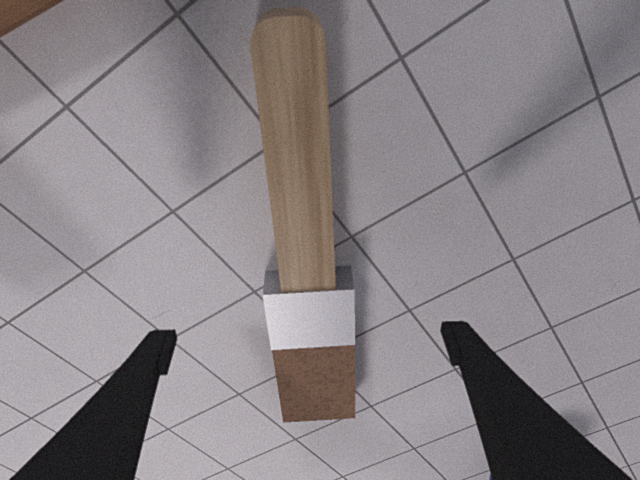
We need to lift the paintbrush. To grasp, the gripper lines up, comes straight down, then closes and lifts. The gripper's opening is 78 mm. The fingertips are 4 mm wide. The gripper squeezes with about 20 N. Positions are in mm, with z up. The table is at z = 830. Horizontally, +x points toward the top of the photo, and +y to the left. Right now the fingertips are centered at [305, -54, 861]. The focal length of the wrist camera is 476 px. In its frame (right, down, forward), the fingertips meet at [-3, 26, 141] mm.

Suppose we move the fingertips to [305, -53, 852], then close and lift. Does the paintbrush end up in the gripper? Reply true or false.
false

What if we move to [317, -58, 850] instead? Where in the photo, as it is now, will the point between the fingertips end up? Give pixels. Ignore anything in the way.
[320, 274]
